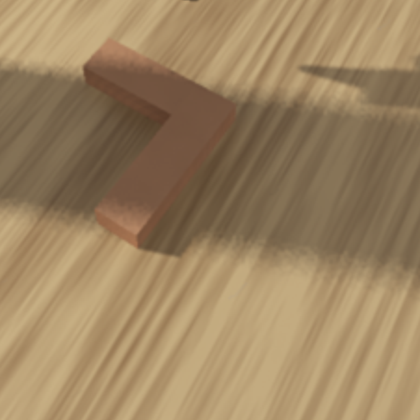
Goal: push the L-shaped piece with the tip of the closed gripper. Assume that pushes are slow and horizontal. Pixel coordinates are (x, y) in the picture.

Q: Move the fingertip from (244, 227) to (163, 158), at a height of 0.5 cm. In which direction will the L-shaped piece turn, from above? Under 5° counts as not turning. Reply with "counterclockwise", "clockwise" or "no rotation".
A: clockwise
